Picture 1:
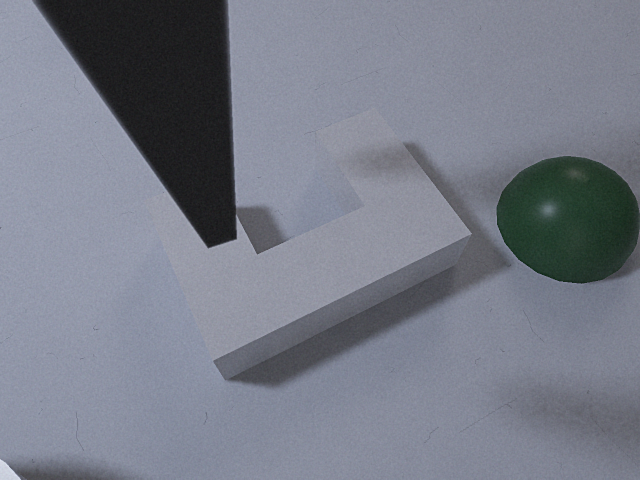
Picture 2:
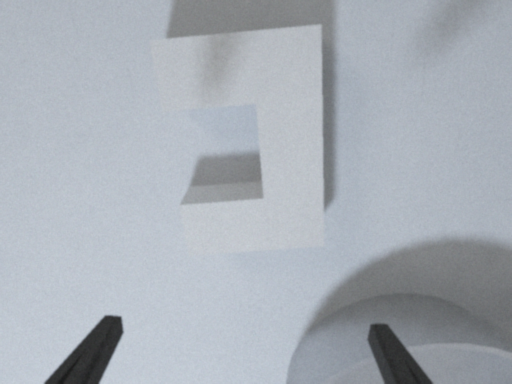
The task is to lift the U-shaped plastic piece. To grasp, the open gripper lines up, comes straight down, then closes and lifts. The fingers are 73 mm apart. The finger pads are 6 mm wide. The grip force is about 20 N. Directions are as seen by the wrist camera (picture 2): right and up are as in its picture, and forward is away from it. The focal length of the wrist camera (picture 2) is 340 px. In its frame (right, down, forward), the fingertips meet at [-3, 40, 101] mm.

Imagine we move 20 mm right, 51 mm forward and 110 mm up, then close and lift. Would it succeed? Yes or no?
No

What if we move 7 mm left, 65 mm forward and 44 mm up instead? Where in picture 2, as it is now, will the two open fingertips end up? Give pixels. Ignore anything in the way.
[159, 182] and [309, 188]

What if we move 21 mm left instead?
[53, 324] and [299, 331]

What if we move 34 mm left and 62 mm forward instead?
[102, 273] and [255, 278]
